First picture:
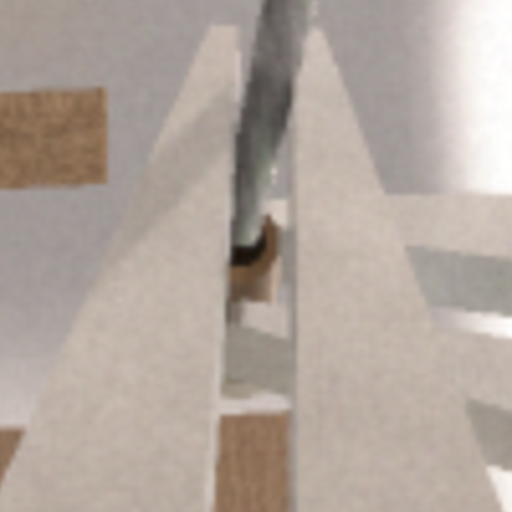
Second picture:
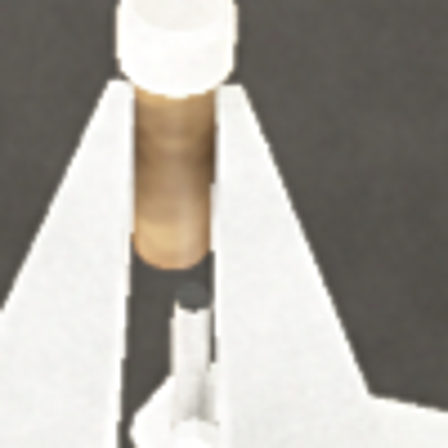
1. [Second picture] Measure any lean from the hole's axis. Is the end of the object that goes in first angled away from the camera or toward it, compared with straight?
away

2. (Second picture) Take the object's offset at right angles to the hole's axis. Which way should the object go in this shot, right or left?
It should go left.

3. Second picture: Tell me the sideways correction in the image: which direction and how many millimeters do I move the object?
Left, 2.8 mm
